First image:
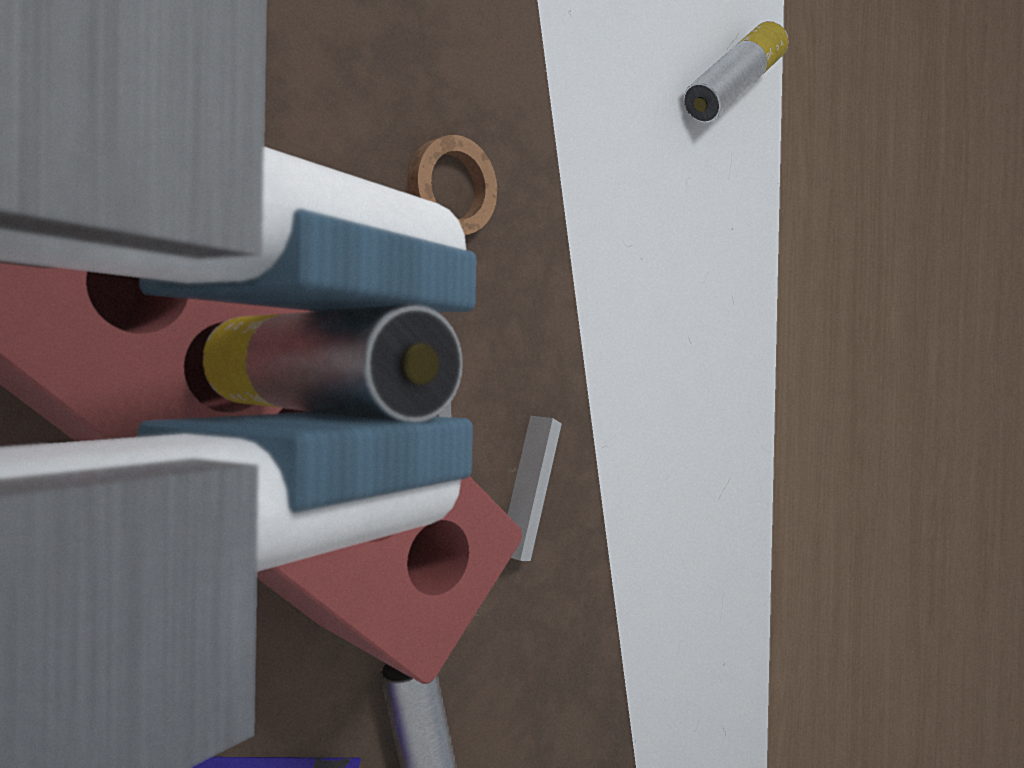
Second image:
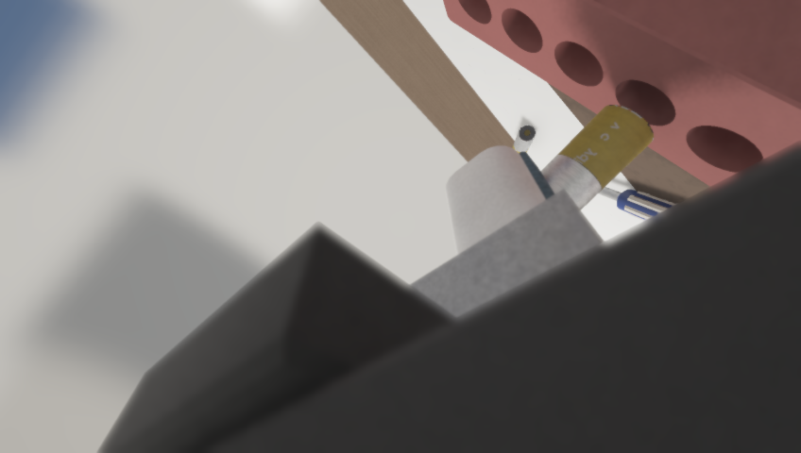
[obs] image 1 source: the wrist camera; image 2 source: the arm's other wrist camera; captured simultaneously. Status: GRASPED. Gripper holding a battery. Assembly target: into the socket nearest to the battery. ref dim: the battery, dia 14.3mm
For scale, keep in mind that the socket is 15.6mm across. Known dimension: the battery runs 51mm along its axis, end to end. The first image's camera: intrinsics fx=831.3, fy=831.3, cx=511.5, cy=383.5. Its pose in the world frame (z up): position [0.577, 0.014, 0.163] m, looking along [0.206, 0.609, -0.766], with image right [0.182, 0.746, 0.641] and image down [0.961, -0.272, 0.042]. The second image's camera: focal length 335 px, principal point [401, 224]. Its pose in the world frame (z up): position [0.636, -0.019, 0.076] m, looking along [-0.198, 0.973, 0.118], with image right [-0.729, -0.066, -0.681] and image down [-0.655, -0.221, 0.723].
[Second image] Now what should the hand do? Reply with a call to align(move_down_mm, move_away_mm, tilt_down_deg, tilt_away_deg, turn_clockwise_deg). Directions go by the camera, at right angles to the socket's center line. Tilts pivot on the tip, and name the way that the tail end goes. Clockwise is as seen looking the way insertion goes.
align(-0.8, -1.1, 0, -1, 0)

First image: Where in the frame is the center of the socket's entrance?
[230, 367]

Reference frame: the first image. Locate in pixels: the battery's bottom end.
[245, 359]

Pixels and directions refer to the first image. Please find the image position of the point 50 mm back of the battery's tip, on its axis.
[417, 364]

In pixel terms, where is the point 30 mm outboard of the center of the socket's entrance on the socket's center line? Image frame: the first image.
[310, 372]

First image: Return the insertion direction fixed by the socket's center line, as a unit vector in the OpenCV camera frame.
[-0.64, -0.04, 0.77]

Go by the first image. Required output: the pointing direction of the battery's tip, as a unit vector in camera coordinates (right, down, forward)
[-0.66, -0.03, 0.75]

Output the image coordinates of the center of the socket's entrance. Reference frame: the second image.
[643, 103]

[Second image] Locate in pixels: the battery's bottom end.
[627, 123]

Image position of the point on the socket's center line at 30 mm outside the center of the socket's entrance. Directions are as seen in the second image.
[555, 191]

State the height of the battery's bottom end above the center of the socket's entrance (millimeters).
5.5 mm

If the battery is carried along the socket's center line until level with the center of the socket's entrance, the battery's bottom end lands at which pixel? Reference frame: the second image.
[644, 107]

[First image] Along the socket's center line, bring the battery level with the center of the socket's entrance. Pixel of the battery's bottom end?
[232, 359]

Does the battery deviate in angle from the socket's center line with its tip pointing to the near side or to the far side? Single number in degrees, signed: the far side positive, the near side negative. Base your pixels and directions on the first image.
-1.1

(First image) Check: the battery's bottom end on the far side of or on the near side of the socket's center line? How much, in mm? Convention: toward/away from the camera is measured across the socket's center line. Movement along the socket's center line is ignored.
far side, 0.3 mm
